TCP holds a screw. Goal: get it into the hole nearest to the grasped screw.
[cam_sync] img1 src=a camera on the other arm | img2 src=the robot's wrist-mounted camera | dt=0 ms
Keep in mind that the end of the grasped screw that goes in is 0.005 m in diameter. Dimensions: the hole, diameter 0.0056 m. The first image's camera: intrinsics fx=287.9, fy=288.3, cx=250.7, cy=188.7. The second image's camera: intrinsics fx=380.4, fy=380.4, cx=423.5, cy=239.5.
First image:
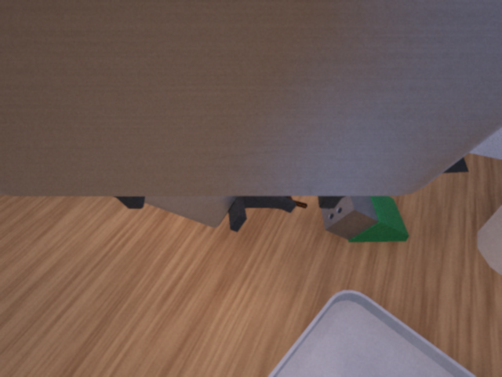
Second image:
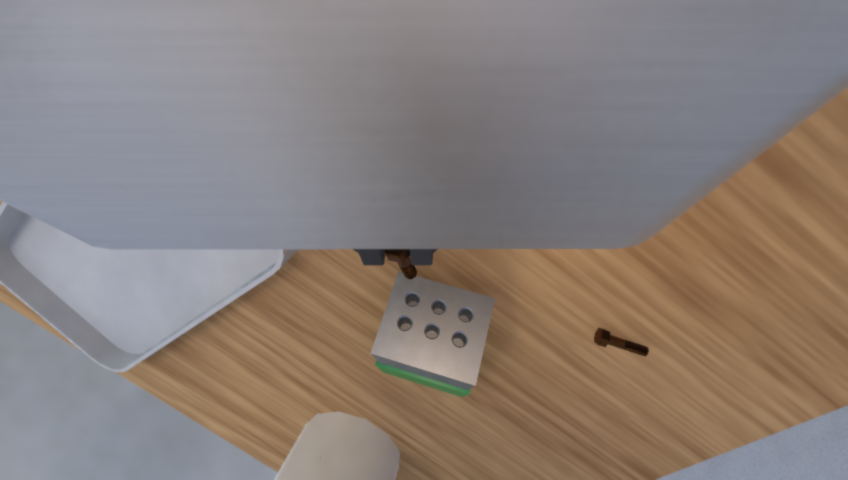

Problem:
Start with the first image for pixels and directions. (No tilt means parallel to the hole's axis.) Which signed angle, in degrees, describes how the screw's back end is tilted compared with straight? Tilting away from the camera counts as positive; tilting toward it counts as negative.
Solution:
-8°
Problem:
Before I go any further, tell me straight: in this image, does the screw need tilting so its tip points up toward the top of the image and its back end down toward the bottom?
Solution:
No
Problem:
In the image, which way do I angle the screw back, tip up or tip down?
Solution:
Tip down
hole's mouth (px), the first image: x=331, y=216
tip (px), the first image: x=305, y=206
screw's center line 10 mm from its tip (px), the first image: x=297, y=203
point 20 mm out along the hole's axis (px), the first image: x=315, y=209
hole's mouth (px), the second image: x=412, y=299
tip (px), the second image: x=410, y=273
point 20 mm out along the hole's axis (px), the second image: x=410, y=285
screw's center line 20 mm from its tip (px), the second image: x=398, y=250
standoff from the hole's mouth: 31 mm
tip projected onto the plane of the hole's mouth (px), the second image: x=413, y=296
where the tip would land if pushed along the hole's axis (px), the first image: x=330, y=217
